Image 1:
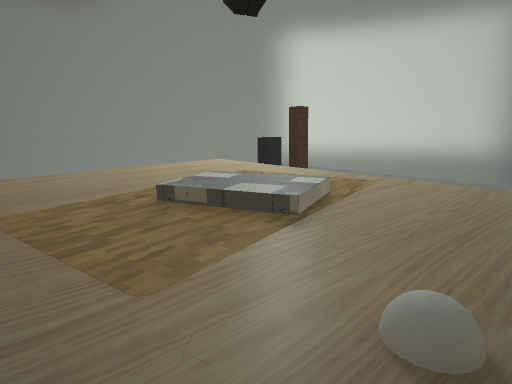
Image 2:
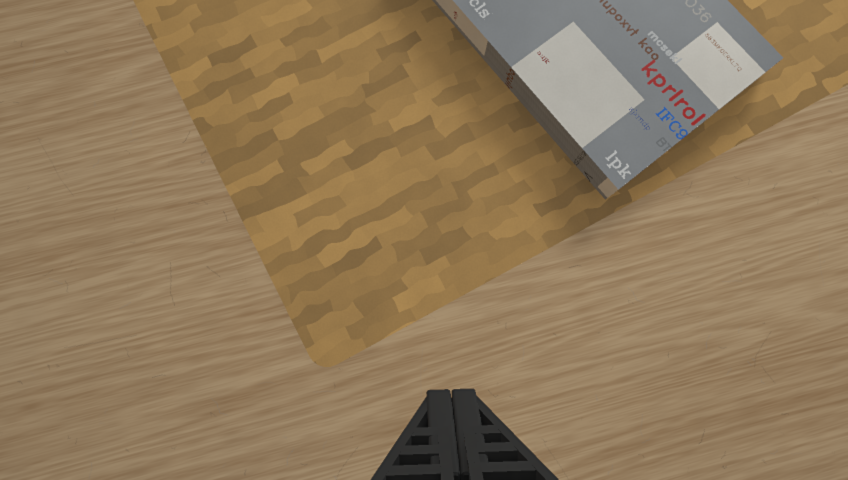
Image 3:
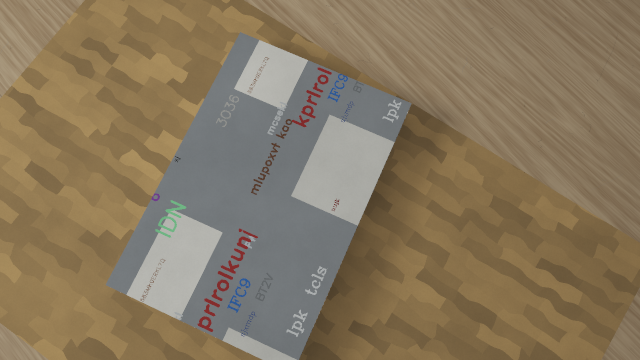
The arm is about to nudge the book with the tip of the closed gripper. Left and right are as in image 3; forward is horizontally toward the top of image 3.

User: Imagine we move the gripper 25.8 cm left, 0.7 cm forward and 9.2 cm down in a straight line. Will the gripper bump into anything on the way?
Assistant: No.
